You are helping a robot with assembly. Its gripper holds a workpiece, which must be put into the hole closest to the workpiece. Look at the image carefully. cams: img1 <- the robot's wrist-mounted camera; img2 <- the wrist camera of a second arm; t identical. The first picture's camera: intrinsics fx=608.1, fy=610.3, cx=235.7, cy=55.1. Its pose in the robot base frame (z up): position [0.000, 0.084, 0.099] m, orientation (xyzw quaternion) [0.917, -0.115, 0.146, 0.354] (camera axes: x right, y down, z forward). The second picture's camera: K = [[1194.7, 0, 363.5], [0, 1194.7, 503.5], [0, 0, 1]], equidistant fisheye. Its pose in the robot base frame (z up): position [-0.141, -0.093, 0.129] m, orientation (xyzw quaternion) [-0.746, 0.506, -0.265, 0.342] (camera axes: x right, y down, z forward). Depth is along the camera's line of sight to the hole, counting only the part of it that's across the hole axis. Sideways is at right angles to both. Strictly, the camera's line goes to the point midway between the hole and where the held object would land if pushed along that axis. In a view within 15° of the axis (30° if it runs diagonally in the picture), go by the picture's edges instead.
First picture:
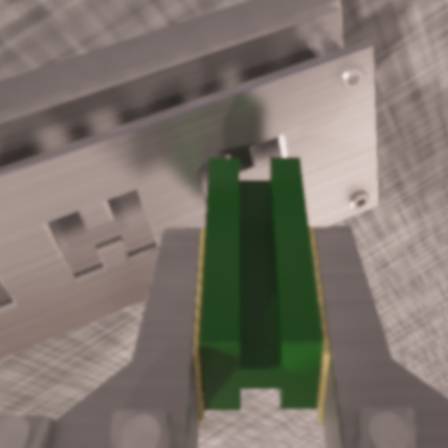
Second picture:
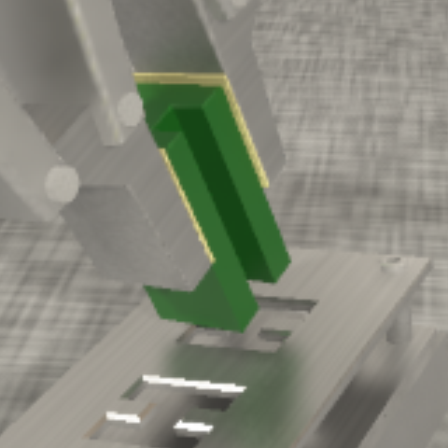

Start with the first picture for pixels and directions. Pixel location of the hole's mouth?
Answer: [246, 183]

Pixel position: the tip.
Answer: [254, 189]

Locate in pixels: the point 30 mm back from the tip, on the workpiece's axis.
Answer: [259, 333]

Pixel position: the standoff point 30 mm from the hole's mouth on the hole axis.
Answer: [309, 307]

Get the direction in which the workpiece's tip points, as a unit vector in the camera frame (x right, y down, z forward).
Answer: [0.00, -0.54, 0.84]

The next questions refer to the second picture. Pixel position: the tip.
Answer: [226, 290]

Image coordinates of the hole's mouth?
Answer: [247, 321]

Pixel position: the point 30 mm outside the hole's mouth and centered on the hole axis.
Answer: [223, 152]

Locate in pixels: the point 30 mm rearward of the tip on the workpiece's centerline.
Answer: [163, 152]

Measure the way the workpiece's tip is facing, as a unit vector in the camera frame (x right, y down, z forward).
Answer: [0.24, 0.58, 0.78]

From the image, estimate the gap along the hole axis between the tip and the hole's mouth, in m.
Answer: 0.0053 m

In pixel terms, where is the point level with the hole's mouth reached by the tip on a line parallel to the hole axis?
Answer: [230, 318]

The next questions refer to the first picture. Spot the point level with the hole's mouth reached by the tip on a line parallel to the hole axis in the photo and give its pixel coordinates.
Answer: [245, 171]

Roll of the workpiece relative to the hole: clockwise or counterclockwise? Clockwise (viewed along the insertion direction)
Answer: clockwise

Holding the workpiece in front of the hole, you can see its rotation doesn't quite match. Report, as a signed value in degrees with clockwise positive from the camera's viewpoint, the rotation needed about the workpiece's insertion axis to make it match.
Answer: -8 degrees

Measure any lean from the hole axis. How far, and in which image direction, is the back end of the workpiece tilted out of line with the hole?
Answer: 18° to the left

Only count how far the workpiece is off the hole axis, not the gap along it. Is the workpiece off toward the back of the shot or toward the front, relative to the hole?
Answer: Toward the front

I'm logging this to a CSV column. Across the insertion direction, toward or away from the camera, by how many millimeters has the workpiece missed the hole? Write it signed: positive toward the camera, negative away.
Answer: 3.3
